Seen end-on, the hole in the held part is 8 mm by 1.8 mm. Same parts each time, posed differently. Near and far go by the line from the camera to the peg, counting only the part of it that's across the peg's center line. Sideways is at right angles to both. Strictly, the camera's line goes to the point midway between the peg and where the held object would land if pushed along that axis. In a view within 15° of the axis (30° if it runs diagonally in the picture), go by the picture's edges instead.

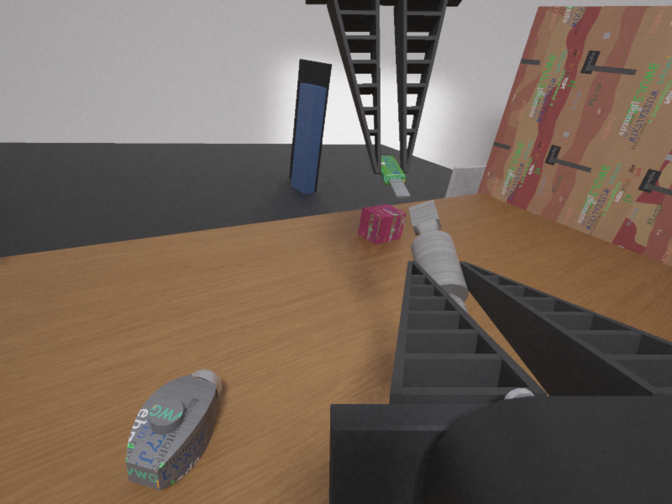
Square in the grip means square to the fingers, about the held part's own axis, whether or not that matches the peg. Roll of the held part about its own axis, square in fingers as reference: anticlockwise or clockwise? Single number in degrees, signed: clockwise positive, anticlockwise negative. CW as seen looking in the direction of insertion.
-25
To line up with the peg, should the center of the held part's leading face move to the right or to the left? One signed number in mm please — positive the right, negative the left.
-5.3
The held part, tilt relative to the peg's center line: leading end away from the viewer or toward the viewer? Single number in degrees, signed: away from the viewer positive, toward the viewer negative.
-6
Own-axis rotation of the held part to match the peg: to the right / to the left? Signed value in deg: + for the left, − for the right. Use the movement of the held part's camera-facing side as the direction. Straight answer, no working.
-25
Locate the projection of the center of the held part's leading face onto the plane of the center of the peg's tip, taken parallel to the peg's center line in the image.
(414, 195)

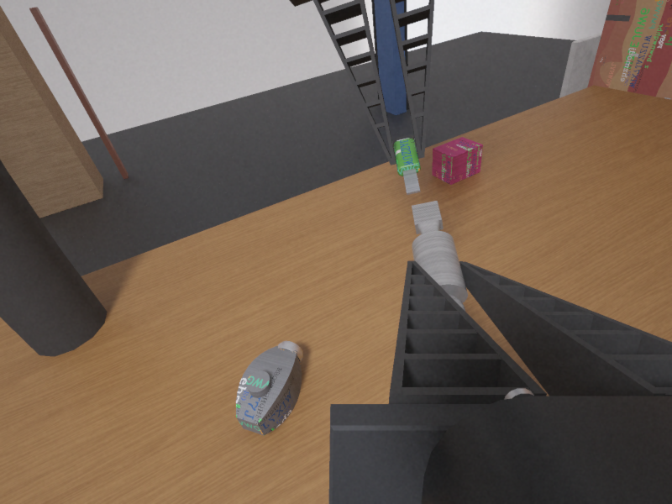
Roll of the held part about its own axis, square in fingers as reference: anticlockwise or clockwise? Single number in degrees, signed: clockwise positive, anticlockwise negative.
-18
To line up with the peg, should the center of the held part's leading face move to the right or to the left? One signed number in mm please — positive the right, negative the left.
-4.2
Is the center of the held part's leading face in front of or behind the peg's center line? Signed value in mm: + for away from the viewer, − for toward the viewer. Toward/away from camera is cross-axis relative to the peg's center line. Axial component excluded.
-2.6
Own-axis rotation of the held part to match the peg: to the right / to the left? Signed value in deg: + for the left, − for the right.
0
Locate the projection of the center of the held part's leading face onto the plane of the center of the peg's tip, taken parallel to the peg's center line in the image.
(420, 187)

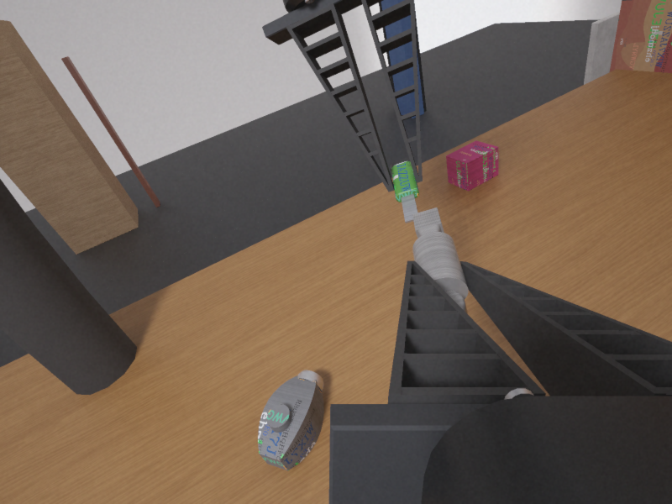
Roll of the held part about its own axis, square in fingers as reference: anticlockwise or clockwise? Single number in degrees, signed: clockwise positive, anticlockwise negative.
-23
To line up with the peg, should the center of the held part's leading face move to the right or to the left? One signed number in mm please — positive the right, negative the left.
-7.4
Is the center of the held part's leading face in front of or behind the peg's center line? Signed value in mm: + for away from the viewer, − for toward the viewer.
-1.8
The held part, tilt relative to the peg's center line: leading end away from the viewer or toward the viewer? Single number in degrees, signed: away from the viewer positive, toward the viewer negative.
7
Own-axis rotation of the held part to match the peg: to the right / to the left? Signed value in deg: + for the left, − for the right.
1
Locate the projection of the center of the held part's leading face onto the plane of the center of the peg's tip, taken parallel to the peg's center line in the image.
(425, 215)

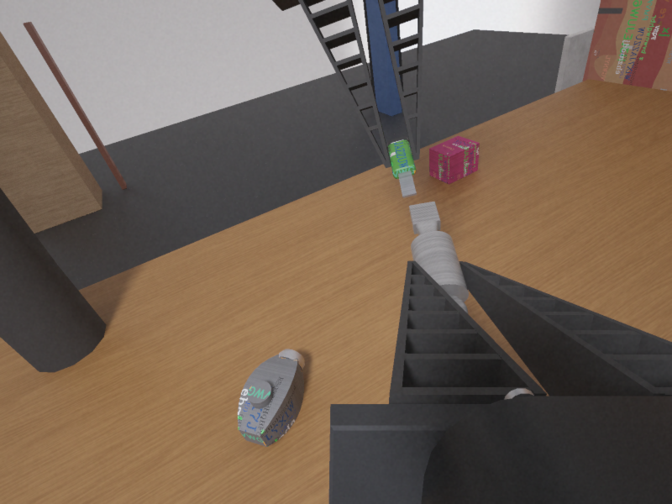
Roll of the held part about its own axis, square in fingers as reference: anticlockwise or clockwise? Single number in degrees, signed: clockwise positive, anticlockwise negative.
-14
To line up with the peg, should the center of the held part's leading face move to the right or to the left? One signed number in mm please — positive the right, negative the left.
-4.7
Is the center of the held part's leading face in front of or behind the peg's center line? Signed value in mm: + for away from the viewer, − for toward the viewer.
-0.3
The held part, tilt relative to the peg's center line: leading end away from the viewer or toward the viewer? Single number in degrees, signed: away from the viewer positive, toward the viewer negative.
0
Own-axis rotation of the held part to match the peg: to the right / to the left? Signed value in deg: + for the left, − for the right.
6
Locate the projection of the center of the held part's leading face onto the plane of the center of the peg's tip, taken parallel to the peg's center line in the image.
(418, 192)

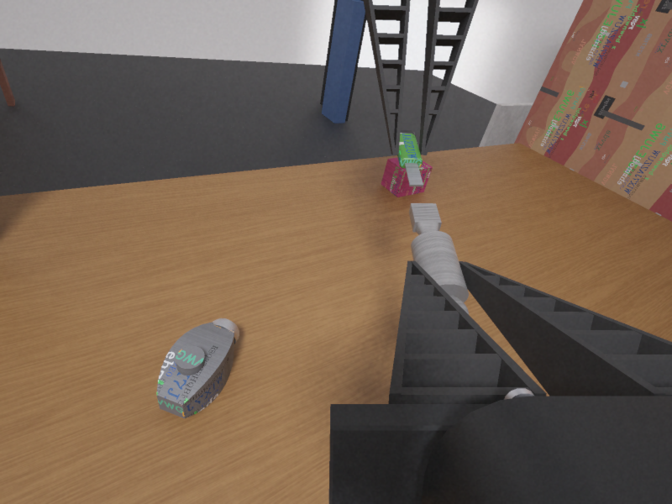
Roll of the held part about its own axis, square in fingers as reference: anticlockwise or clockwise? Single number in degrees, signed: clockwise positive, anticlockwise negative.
0
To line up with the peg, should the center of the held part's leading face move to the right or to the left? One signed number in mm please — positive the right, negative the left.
0.0
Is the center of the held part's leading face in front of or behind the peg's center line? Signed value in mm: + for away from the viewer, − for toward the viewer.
0.0
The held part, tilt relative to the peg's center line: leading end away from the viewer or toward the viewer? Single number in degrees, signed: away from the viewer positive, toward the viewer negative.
0
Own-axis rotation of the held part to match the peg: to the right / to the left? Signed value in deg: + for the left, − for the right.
0
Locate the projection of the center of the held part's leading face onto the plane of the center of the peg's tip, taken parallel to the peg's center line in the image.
(416, 185)

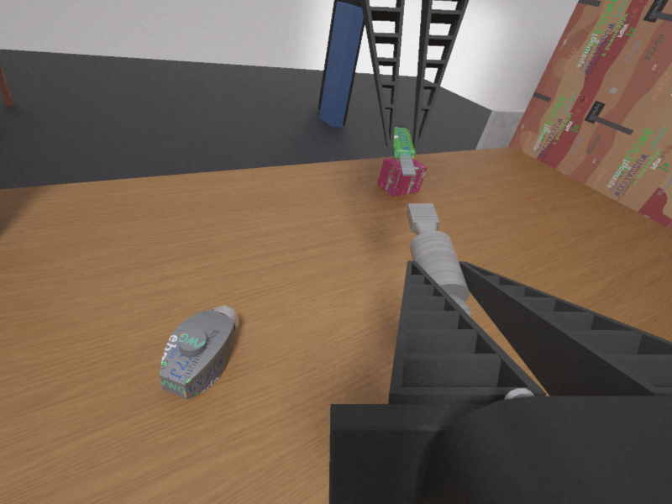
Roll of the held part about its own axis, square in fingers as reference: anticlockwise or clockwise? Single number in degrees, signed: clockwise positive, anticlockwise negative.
0
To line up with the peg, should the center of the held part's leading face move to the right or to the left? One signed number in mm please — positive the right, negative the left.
-0.9
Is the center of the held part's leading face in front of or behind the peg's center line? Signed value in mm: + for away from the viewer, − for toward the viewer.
-3.2
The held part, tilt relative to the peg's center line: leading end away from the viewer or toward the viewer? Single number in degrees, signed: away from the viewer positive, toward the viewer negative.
-1
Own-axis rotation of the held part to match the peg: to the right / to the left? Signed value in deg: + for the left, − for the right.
-1
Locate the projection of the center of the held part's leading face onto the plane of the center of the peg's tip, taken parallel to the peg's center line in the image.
(410, 170)

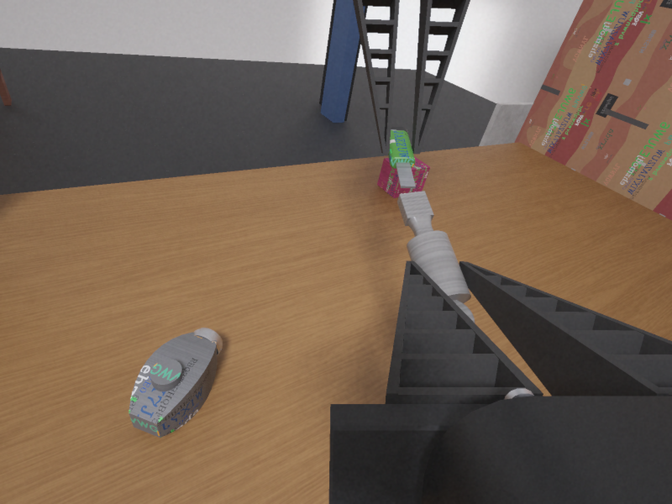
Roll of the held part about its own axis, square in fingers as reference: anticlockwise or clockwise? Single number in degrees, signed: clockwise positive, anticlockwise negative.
1
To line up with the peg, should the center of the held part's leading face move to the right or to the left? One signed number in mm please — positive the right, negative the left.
-0.3
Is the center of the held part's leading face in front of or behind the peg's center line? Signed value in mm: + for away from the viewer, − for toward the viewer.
1.2
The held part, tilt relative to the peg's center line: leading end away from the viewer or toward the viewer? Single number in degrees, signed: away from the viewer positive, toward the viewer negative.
-16
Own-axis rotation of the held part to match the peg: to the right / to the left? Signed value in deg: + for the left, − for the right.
0
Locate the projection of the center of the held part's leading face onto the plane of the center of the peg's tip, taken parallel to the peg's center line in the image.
(409, 189)

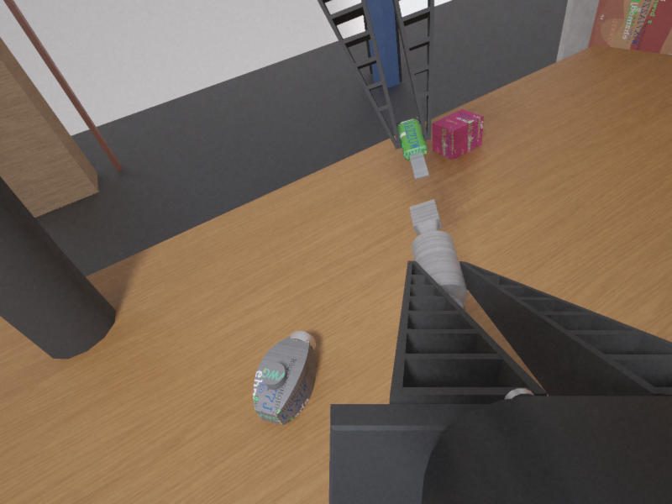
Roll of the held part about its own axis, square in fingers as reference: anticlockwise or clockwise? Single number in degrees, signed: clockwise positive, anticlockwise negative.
-26
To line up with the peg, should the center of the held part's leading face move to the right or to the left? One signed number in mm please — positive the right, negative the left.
3.3
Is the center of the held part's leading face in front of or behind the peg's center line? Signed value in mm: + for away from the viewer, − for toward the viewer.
3.8
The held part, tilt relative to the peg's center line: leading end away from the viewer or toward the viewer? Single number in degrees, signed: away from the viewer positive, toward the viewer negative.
3
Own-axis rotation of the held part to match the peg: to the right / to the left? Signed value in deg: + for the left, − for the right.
-5
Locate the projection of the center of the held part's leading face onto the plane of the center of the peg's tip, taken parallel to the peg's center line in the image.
(417, 184)
